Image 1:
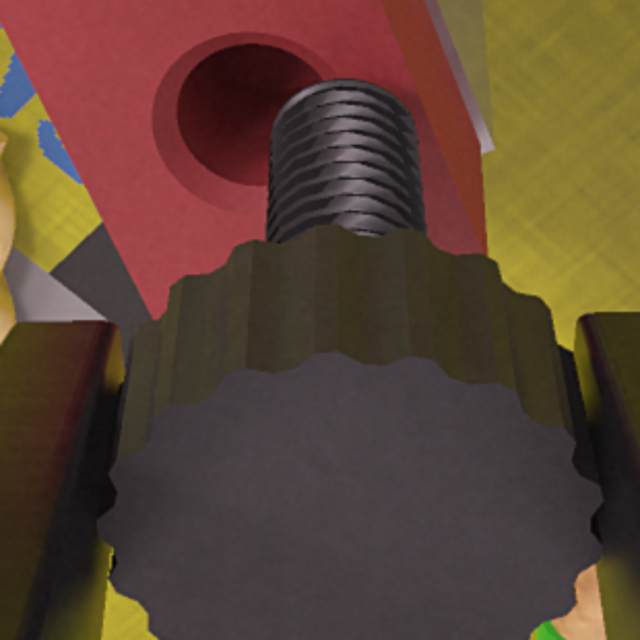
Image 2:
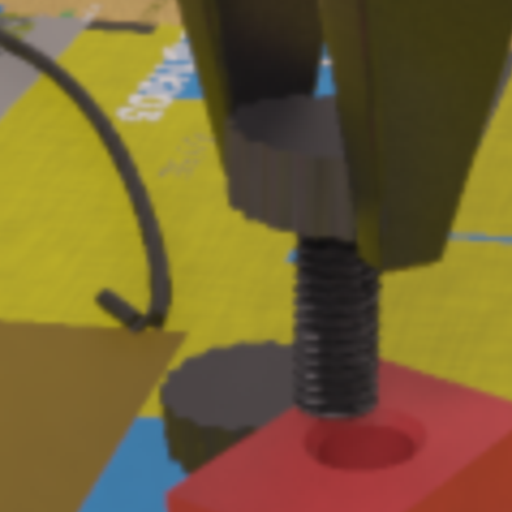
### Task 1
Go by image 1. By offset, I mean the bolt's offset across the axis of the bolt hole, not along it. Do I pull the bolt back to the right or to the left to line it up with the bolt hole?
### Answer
left
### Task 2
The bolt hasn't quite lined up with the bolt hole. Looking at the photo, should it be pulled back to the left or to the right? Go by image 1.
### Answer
It should be pulled back to the left.
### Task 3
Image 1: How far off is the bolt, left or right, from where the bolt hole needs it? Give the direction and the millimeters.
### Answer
7.3 mm right
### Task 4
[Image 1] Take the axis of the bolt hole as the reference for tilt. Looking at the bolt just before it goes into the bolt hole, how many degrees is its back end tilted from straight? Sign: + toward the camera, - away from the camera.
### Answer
-7°
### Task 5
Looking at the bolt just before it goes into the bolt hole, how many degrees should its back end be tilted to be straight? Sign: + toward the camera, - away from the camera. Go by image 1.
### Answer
+7°
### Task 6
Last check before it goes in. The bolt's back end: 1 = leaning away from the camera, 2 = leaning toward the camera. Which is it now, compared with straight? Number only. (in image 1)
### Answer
1
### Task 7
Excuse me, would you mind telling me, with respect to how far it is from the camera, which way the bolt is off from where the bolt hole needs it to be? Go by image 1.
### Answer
Too near the camera
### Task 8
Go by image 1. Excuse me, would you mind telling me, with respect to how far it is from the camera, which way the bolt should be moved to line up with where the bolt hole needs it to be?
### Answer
Farther from the camera
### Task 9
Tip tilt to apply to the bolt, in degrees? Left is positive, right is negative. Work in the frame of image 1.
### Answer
-5°
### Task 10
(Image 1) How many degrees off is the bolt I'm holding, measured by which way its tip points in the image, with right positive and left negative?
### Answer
-5°
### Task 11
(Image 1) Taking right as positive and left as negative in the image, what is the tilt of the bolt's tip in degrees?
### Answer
-5°
